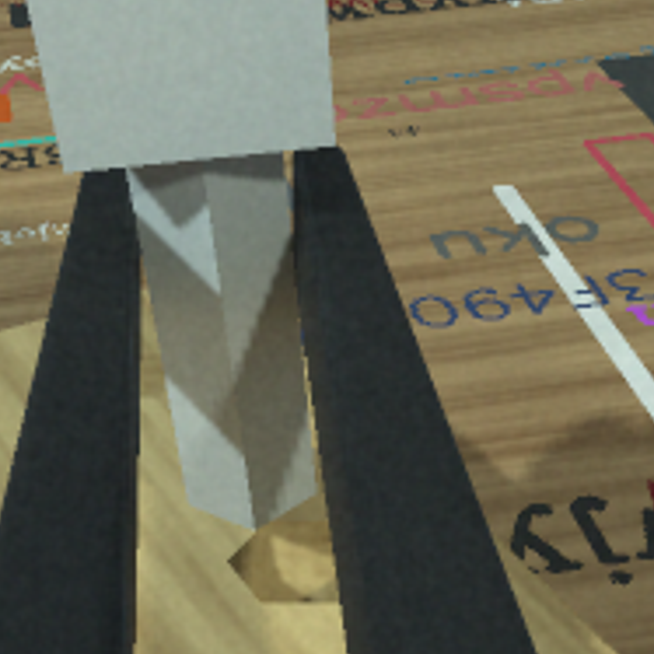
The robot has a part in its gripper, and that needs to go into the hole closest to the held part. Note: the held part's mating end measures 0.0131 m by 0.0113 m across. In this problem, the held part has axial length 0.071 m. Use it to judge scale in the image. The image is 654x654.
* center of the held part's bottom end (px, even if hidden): [250, 473]
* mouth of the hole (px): [301, 561]
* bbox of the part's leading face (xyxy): [196, 425, 306, 523]
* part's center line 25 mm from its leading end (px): [225, 294]
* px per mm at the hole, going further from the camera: 7.0
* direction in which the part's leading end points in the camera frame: [0.11, 0.71, 0.70]
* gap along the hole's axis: 7 mm
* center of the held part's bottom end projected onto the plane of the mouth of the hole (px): [254, 536]
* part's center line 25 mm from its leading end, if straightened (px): [234, 225]
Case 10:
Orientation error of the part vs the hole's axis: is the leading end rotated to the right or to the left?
right
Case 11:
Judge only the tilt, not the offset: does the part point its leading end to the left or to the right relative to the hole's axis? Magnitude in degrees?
2° right
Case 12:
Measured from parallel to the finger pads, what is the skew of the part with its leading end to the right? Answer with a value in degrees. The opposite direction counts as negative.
5
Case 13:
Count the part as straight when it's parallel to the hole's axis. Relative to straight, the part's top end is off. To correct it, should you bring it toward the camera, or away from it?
away
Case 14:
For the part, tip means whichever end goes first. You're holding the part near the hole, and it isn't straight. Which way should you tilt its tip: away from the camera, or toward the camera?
toward
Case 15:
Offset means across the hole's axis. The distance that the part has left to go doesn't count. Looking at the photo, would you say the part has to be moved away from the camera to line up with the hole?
No
